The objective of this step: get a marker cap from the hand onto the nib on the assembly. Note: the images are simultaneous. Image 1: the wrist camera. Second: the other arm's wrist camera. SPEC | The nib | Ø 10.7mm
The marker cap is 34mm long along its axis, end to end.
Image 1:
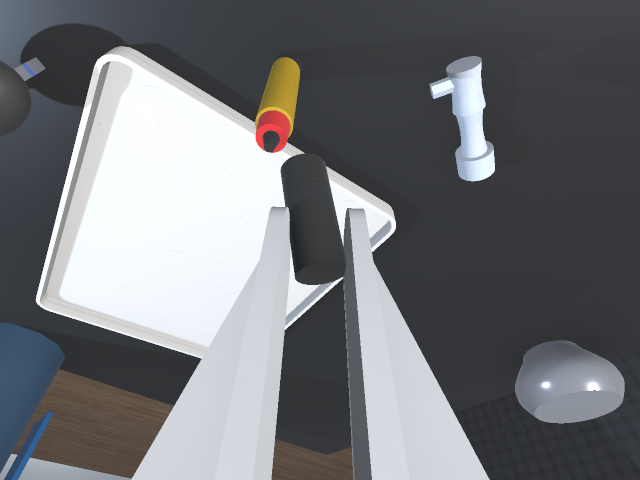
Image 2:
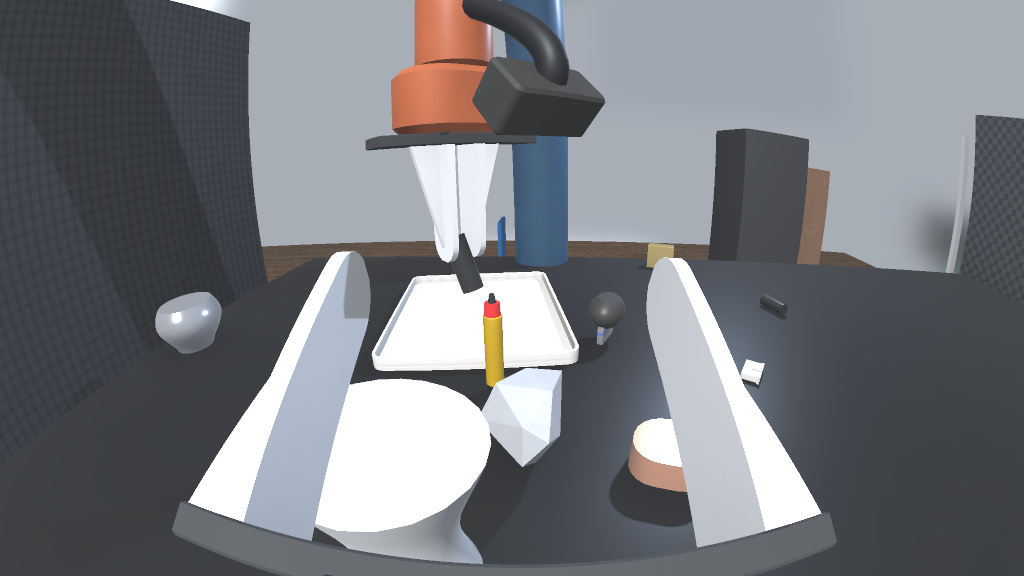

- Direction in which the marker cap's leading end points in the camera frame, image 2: [0.33, 0.93, 0.18]
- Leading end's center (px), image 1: (303, 168)
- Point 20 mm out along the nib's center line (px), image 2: (490, 262)

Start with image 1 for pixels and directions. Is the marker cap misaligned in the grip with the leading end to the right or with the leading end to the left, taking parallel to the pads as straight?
Left

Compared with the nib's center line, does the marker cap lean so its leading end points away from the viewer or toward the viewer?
Toward

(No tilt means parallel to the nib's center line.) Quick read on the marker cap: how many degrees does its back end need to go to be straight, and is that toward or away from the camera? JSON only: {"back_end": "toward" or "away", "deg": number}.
{"back_end": "toward", "deg": 16}
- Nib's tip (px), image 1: (269, 147)
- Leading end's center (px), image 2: (473, 289)
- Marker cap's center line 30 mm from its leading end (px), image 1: (319, 259)
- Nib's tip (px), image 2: (491, 293)
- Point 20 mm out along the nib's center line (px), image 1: (260, 186)
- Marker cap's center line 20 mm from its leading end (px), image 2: (461, 258)
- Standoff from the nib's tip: 0.38 cm
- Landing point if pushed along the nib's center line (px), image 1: (303, 162)

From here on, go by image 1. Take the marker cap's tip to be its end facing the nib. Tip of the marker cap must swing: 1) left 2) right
2

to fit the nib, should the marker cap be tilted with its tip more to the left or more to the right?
right

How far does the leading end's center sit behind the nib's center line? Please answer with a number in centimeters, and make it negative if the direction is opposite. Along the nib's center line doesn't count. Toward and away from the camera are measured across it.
0.28

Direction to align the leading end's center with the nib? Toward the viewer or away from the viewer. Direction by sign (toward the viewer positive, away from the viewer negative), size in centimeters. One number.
0.28
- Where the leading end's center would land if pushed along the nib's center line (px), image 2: (473, 295)

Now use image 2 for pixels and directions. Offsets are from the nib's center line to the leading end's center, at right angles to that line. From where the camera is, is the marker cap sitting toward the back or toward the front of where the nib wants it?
front

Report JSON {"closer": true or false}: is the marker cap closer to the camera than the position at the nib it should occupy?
{"closer": true}
